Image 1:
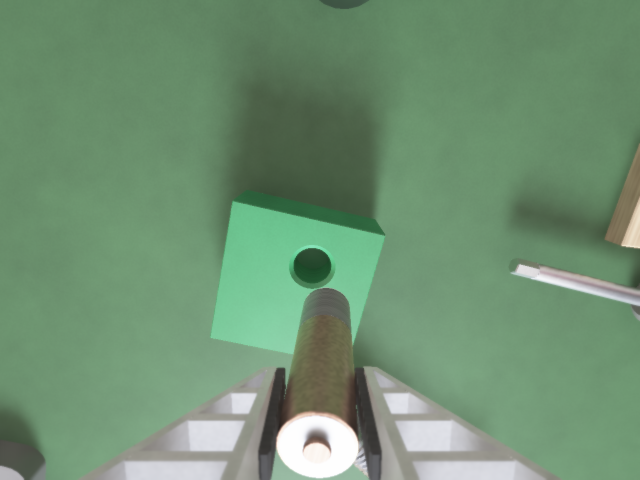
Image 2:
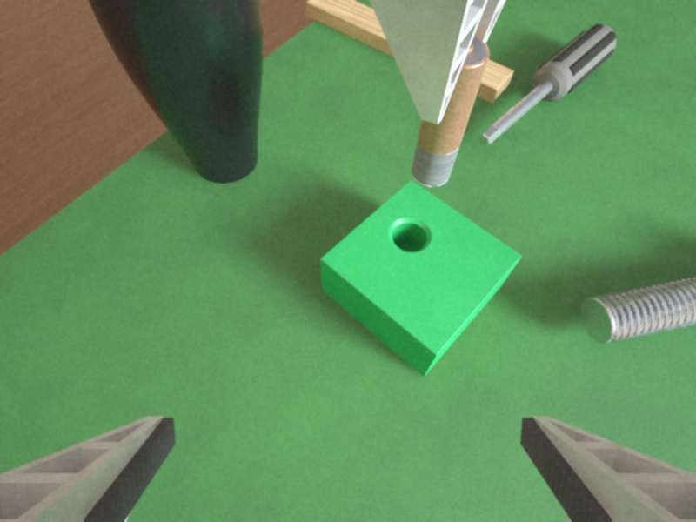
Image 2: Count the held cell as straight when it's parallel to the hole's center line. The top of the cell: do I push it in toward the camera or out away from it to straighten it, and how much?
Out away from the camera, 3 degrees
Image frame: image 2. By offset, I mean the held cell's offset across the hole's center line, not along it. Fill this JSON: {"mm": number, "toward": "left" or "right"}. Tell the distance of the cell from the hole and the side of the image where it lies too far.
{"mm": 1.4, "toward": "right"}
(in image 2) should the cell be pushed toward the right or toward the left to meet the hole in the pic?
toward the left
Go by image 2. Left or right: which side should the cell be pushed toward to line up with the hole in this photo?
left
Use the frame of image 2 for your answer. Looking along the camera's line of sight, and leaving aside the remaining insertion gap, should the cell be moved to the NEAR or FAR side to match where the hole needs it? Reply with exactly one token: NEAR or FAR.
NEAR
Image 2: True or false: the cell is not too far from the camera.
False
